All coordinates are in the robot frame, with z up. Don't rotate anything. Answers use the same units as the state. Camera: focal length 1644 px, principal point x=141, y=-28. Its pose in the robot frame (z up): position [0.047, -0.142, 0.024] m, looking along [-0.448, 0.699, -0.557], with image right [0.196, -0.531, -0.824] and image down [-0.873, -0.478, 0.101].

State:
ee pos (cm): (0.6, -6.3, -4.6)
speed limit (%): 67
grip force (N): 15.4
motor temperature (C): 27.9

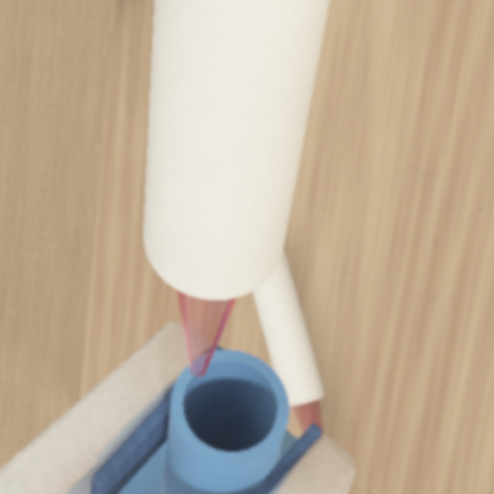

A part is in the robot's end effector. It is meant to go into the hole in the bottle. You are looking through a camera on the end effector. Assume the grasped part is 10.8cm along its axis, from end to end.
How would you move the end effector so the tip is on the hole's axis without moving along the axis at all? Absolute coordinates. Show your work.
Now at (0.6, -6.3, -4.6)
Move by (-0.1, -0.4, -0.2)
x: 0.6 - 0.1 = 0.5
y: -6.3 - 0.4 = -6.7
z: -4.6 - 0.2 = -4.8
So: (0.5, -6.7, -4.8)
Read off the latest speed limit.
67%
